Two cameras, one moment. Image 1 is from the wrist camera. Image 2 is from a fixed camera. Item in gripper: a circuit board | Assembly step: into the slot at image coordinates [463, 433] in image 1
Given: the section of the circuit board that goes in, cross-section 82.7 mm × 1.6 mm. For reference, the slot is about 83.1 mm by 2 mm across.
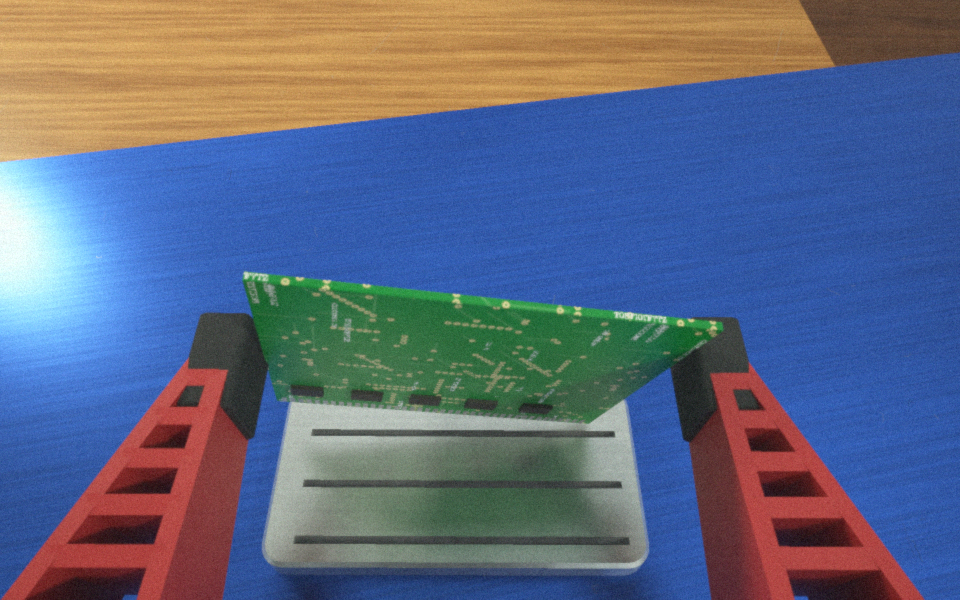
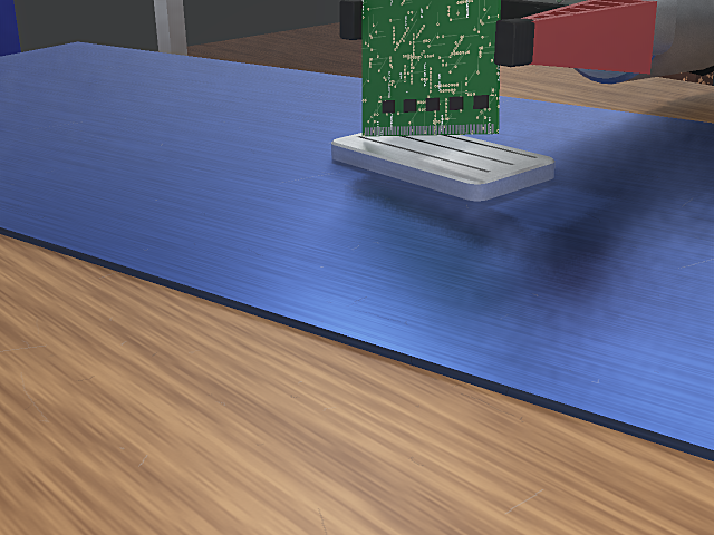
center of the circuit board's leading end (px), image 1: (439, 410)
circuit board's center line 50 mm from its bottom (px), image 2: (426, 15)

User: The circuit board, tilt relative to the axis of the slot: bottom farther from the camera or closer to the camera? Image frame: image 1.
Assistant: farther

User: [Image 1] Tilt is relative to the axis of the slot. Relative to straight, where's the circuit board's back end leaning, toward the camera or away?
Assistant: It's leaning toward the camera.
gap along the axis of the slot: 9 mm
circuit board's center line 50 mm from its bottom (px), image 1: (476, 343)

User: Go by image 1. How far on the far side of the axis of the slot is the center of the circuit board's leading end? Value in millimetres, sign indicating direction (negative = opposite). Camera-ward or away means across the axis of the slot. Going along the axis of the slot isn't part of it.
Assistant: 3

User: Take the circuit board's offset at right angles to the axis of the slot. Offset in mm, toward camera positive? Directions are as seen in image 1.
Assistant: -3 mm

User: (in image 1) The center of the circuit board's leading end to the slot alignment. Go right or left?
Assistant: right

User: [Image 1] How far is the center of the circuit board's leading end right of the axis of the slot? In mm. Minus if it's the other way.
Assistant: -6
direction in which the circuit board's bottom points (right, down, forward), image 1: [-0.20, 0.41, 0.89]
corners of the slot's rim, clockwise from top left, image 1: (317, 429), (608, 430), (609, 437), (316, 435)
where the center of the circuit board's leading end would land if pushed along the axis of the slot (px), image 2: (425, 156)
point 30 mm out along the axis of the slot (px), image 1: (463, 379)
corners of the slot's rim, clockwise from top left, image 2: (358, 137), (361, 136), (488, 170), (484, 171)

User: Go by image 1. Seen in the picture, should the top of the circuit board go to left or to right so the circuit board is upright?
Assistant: left

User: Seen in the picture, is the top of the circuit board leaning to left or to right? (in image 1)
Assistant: right
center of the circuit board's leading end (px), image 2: (425, 135)
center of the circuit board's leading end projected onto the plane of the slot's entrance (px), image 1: (440, 425)
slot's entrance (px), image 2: (419, 152)

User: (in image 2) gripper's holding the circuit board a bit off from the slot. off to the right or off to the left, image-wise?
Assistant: to the right

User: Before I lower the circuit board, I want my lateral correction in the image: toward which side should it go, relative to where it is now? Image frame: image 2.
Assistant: The left.
